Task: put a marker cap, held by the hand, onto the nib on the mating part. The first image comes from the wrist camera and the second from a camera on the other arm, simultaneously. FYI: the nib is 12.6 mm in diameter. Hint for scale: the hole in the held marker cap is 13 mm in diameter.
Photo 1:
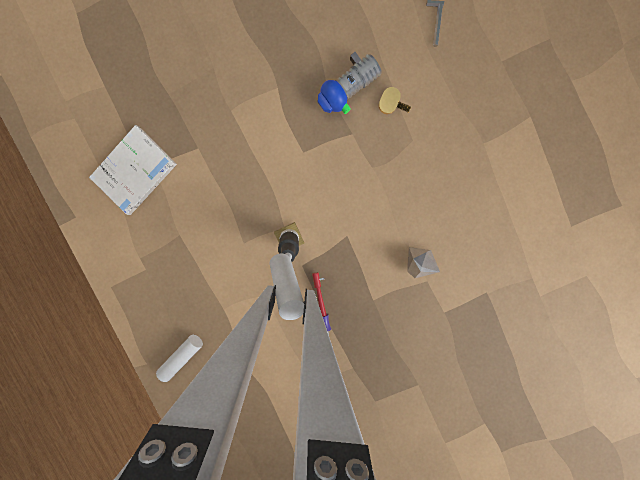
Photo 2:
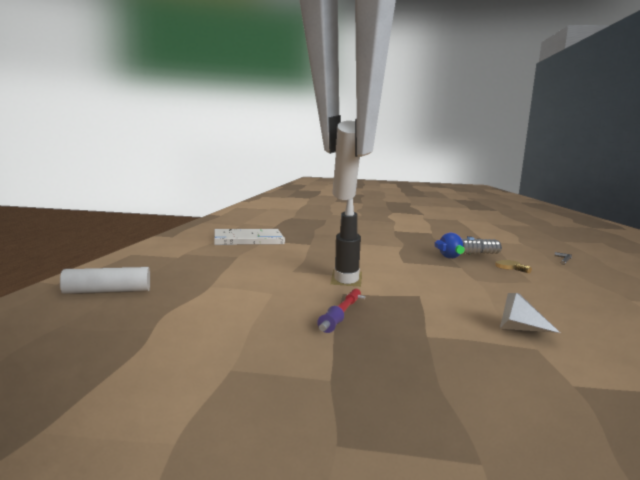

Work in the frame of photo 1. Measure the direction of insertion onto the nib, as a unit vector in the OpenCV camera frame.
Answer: [-0.05, -0.29, 0.95]
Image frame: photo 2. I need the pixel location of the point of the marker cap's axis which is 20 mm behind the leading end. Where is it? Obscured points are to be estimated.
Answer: (346, 168)
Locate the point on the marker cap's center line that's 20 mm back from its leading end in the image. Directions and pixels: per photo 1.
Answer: (284, 279)
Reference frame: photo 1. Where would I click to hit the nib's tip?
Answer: (287, 261)
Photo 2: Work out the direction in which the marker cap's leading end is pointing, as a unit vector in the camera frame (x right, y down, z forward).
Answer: [-0.04, 0.73, 0.68]
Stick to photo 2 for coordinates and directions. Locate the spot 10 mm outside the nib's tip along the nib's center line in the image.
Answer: (350, 184)
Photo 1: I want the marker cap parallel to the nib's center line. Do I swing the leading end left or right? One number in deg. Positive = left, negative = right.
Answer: -12
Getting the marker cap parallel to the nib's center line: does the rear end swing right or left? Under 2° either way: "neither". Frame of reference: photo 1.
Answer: Left
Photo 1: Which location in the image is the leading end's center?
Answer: (280, 262)
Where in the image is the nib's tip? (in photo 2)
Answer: (349, 198)
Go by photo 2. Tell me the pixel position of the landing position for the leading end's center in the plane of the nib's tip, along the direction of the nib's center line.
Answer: (343, 197)
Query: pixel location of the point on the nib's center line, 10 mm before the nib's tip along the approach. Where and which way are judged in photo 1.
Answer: (287, 266)
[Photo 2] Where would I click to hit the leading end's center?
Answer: (343, 193)
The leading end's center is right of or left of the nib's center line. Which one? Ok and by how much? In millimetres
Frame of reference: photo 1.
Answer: 5 mm left
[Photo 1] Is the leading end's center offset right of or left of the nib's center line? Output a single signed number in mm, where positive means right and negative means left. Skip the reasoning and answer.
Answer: -5
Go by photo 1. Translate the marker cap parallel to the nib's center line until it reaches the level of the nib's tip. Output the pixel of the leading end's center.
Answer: (280, 261)
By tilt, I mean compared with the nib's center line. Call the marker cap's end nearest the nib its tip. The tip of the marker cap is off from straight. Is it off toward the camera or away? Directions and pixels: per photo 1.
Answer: toward
